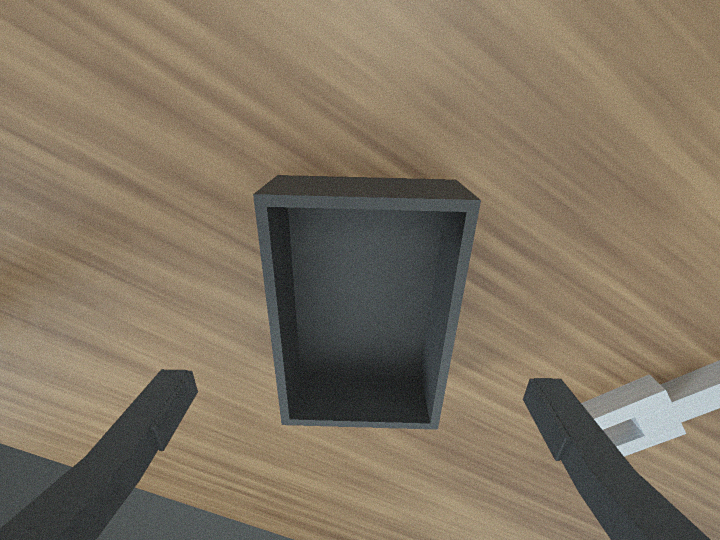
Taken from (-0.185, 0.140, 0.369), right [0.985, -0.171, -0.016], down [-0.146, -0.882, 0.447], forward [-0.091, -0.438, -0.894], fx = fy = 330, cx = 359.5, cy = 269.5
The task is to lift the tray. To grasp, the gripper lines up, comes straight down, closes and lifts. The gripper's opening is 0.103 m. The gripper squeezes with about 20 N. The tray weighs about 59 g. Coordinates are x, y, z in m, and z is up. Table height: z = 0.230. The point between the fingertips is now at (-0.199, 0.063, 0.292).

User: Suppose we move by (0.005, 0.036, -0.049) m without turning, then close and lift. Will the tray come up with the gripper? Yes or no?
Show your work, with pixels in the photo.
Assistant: Open fingertips: (227, 220) and (488, 225)
Their height above the table: 0.014 m
Way in: clear.
The fingers overlap it by 0.019 m from their tips.
Width at the pads: 0.073 m
Once gripped, the pads press on it head-on.
Weight: about 59 g
Center of mass: (363, 305), 0.039 m horizontally from the middle of where it's gripped
The pads can hold that.
Answer: Yes
